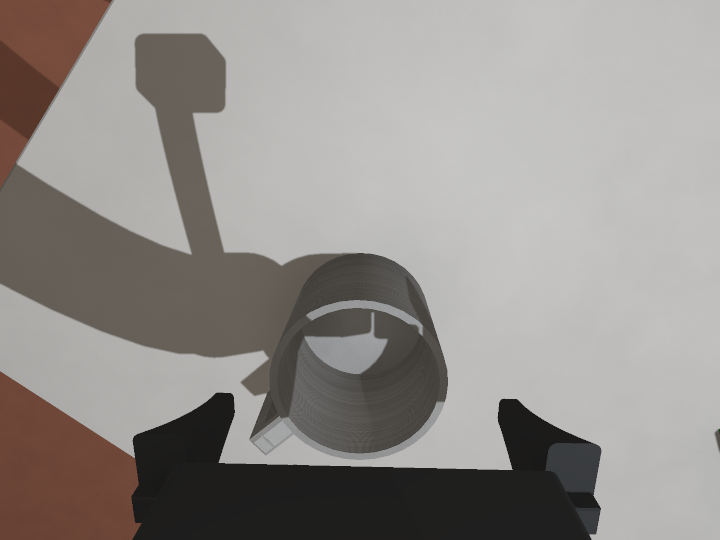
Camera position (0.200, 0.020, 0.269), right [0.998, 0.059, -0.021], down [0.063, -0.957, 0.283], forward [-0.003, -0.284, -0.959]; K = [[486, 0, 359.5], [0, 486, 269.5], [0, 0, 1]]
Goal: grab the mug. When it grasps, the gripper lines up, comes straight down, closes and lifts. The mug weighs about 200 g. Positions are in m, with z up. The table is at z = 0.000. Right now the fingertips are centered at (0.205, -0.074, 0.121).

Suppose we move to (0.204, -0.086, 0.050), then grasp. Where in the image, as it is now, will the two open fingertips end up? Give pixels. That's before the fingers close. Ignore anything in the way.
(270, 347) and (456, 350)

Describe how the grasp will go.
It's held firmly, and lifts cleanly.

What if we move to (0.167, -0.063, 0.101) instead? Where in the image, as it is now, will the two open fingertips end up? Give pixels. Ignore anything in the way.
(149, 345) and (389, 350)

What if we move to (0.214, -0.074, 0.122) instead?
(260, 408) and (527, 414)

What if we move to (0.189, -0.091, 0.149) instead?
(158, 499) and (461, 507)
